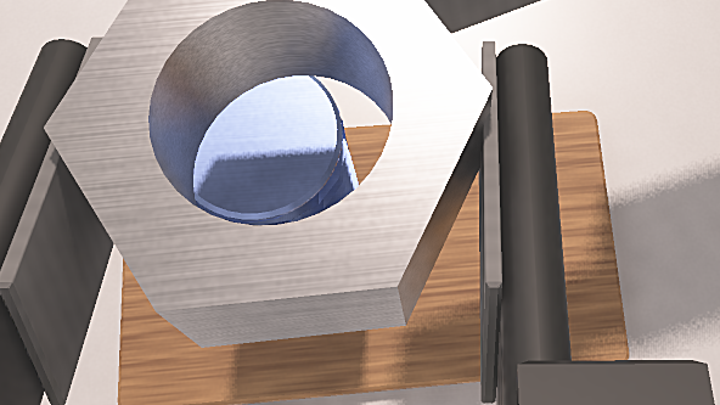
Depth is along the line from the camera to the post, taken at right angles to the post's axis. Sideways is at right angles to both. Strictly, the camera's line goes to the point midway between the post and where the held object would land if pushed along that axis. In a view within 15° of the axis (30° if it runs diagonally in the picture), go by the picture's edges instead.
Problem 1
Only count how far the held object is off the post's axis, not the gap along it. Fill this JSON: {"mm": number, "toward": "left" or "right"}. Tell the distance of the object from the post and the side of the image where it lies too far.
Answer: {"mm": 3.1, "toward": "right"}
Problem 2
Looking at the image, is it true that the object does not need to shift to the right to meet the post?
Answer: Yes
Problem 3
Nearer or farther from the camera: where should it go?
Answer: farther
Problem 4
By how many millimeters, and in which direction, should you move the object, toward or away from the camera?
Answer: 13.0 mm away from the camera
